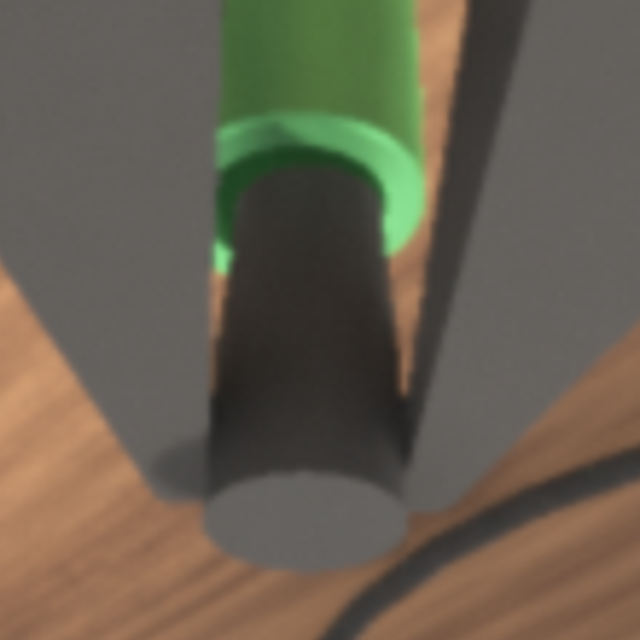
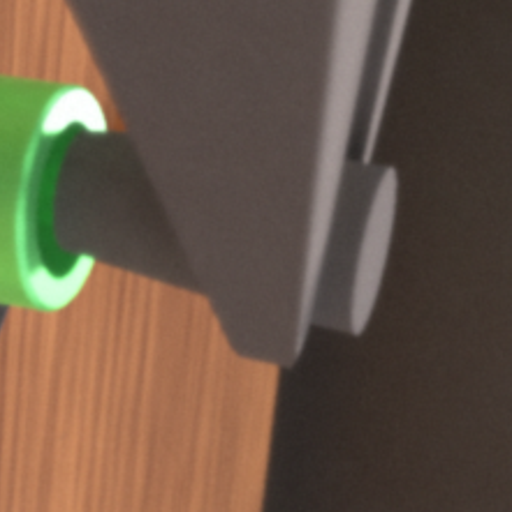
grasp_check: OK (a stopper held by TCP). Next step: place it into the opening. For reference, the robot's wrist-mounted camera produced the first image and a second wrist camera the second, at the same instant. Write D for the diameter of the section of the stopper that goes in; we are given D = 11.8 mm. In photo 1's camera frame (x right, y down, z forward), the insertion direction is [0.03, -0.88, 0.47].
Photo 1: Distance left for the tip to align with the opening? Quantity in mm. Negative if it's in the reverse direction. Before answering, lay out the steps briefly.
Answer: Tip at (309,210), opening at (293,208)
Gap along the axis ≈ 0.4 mm
Pushed straight in, it lands at (309,206)
Its miss has a component of 15.7 px right
Scale that way ≈ 15.3 px/mm
Offset = 15.7 / 15.3 = 1.0 mm
So: 1.0
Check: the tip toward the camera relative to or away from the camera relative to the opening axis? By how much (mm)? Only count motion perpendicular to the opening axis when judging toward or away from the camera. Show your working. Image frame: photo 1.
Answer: Photo 1: tip at (309,210), opening at (293,208)
Photo 2: tip at (78,190), opening at (68,200)
Let g be the gap along the axis, d the offset away from photo 1's camera, and s the offset to the right in photo 1
s ≈ 1.0 mm
In photo 1 it looks 0.2 mm out along the axis: 0.77 g + 0.64 d = 0.2
In photo 2 it looks -0.9 mm across the axis (down is positive): 0.65 d - 0.76 s = -0.9
Solving: g = 0.4 mm, d = -0.2 mm
So: toward, 0.2 mm
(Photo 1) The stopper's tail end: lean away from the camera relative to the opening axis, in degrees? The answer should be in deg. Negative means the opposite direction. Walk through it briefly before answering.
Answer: If it were straight, the stopper would be seen about 50° from end-on
It's seen about 53° from end-on
Its tail end leans 53 - 50 = 3° away from the camera, so its tip points toward the camera
So: 3
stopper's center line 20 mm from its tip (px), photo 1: (305,475)
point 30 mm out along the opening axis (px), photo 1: (299,606)
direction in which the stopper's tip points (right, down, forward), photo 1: [0.05, -0.90, 0.43]
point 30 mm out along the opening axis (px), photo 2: (457,260)
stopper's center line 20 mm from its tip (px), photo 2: (330,242)
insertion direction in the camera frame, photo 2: [-0.97, -0.17, 0.20]
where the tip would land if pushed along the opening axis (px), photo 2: (73,189)
